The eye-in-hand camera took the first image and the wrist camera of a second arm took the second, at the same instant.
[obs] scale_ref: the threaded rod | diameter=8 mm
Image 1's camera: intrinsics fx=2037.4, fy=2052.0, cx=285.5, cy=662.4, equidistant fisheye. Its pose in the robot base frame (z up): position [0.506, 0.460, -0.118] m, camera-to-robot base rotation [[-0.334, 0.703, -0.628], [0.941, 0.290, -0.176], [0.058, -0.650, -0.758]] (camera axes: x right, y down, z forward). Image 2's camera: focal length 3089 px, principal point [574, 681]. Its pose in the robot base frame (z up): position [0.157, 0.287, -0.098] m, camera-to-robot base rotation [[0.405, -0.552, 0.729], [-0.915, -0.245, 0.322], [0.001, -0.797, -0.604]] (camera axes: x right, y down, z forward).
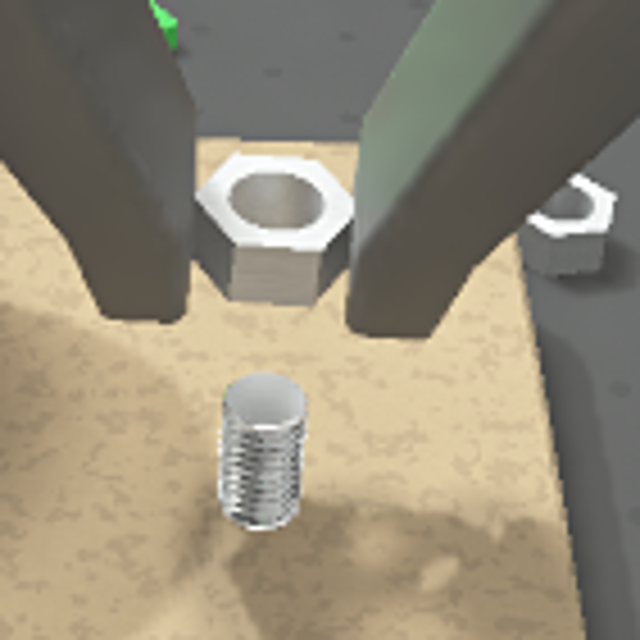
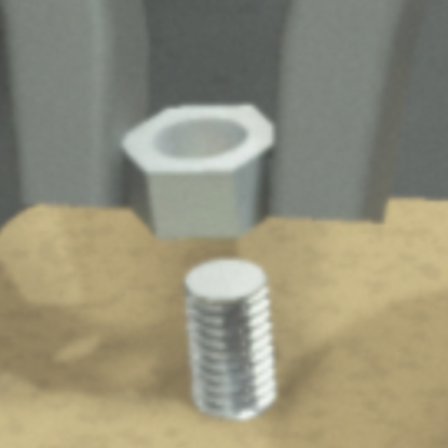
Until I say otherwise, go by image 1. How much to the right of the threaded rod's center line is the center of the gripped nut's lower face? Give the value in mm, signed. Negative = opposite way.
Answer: -0.6
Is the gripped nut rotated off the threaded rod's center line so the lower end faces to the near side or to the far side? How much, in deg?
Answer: 1° to the far side
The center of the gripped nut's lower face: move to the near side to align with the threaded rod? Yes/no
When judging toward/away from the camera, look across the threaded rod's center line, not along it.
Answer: Yes
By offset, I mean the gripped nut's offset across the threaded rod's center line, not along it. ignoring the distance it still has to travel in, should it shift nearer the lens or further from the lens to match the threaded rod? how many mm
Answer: nearer the lens, 6.3 mm
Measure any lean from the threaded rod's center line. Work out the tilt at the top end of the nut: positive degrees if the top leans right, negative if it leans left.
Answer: +3°
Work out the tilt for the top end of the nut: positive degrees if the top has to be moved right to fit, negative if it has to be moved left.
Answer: -3°
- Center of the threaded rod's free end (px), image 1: [265, 399]
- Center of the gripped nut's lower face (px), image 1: [268, 260]
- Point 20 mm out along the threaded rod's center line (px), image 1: [278, 222]
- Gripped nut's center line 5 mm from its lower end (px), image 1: [274, 216]
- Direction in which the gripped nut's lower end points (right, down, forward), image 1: [-0.11, 0.63, 0.77]
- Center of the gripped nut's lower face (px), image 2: [209, 207]
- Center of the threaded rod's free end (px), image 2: [225, 279]
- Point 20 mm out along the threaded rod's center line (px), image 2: [210, 84]
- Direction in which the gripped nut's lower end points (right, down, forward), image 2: [0.05, 0.81, 0.58]
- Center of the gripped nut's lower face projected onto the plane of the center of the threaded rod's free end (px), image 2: [217, 313]
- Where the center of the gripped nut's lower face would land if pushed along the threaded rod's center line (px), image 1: [262, 353]
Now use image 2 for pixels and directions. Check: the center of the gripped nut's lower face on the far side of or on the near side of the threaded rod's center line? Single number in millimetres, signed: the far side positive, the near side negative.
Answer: -6.3
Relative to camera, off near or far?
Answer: Near
